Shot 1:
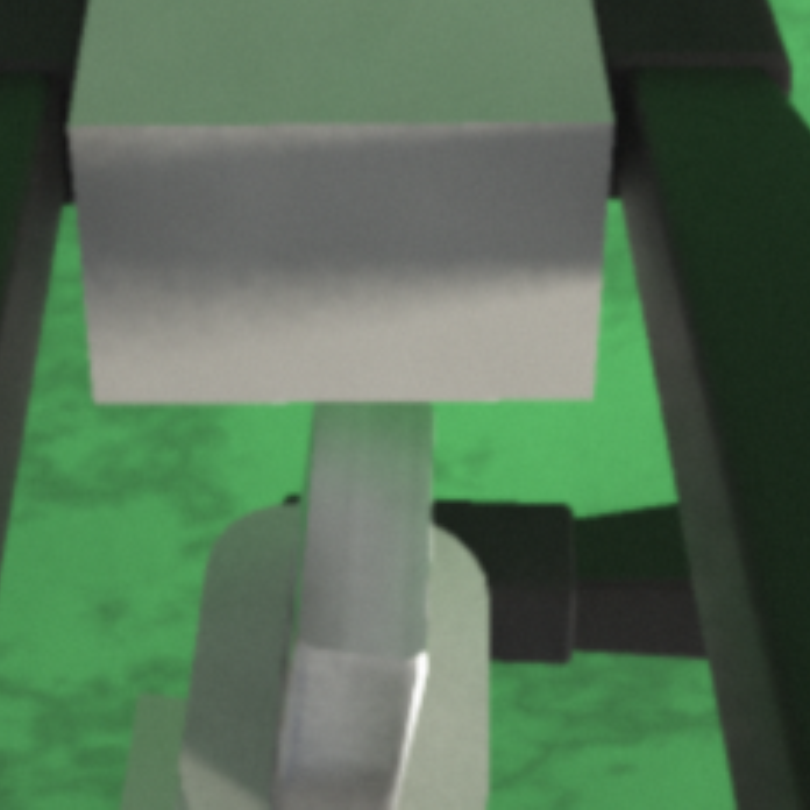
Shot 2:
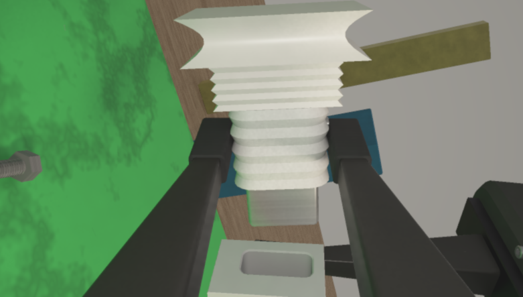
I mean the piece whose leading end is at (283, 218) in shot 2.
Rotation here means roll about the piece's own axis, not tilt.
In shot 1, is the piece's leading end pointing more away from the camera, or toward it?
Toward
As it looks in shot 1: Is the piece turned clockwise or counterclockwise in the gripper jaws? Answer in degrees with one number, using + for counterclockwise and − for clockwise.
0
